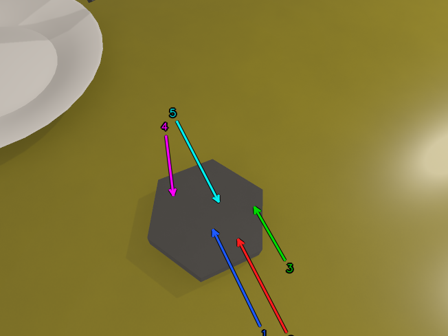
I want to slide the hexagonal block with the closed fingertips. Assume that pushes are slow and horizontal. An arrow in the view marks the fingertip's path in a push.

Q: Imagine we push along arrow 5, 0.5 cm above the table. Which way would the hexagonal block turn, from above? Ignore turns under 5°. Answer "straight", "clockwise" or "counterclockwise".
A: clockwise
